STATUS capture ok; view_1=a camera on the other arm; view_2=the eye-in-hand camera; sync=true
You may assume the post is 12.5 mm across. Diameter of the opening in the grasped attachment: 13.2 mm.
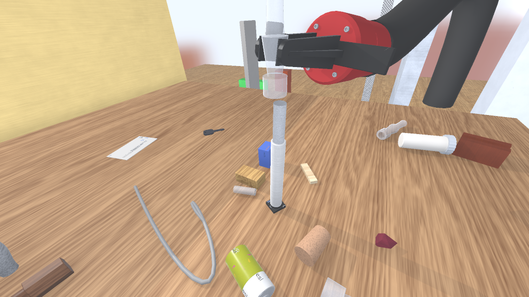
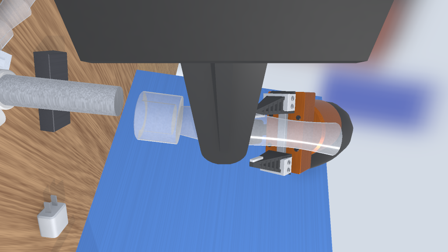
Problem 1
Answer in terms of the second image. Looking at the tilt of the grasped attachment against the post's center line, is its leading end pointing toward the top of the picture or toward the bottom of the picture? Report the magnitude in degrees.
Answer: 1° up

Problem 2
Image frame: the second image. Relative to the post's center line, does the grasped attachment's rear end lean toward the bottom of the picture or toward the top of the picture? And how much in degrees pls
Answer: 1° down

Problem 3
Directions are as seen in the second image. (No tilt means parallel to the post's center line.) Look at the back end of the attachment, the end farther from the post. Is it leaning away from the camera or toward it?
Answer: Toward it

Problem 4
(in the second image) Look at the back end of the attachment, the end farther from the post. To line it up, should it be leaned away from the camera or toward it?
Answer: Away

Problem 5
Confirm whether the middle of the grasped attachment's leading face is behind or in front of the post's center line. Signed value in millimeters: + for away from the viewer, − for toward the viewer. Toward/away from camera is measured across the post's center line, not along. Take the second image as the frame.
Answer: +2.1
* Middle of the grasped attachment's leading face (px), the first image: [275, 94]
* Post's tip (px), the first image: [280, 103]
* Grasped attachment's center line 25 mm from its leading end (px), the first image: [274, 65]
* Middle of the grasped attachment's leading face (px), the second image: [141, 115]
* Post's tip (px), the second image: [119, 101]
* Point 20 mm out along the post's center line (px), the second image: [167, 106]
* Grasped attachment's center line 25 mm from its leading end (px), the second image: [198, 122]
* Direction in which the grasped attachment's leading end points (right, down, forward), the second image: [-0.99, -0.12, -0.06]
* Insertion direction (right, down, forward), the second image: [-0.99, -0.10, -0.10]
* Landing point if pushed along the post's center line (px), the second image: [119, 113]
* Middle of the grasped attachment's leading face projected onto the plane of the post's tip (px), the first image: [274, 104]

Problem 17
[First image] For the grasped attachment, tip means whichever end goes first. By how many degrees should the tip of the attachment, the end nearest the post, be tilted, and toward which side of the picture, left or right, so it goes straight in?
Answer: 2° to the left

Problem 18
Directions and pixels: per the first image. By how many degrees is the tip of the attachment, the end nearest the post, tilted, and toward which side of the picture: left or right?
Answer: 2° to the right
